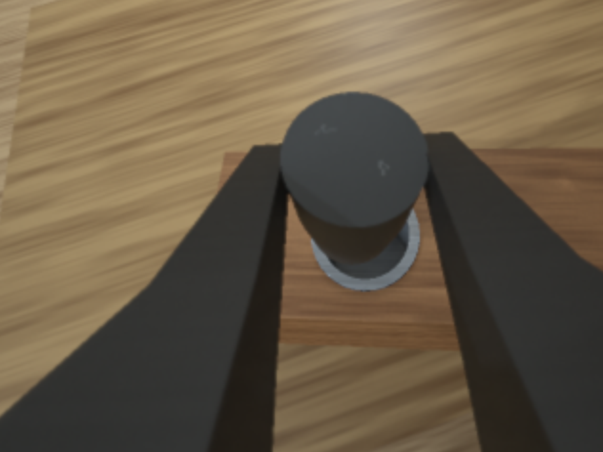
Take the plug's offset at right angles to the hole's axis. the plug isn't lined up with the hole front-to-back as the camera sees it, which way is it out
forward, toward the camera

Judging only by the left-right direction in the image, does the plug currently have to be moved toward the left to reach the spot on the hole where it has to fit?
No

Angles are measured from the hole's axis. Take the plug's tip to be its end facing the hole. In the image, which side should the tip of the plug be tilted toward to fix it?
Right

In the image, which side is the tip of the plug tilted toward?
Left

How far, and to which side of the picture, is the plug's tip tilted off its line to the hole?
6° to the left
